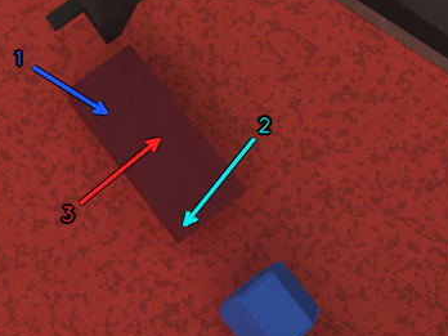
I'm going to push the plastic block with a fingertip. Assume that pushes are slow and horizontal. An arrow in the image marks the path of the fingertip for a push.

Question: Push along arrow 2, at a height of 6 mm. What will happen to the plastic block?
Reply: It slides, and turns clockwise by about 35° (seen from above).
